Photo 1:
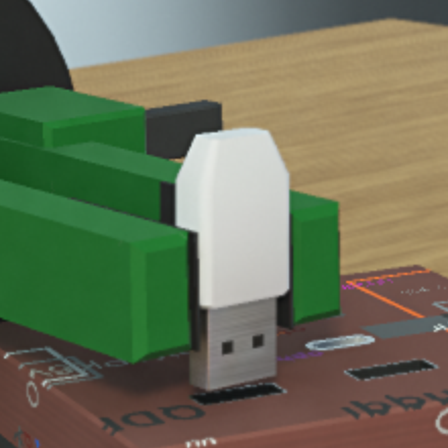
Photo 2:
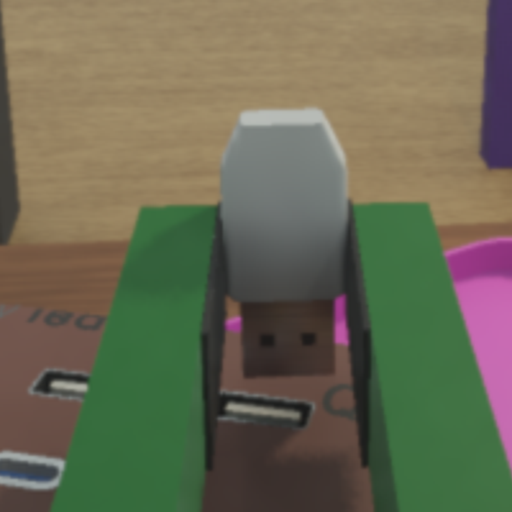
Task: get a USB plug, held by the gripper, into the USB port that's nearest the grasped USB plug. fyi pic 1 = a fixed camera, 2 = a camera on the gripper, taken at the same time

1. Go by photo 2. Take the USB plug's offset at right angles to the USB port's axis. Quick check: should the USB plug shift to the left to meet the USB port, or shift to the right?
It should shift to the left.
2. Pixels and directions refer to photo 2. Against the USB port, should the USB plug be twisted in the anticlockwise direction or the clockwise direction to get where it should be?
clockwise
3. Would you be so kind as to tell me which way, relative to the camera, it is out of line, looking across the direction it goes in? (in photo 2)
Away from the camera
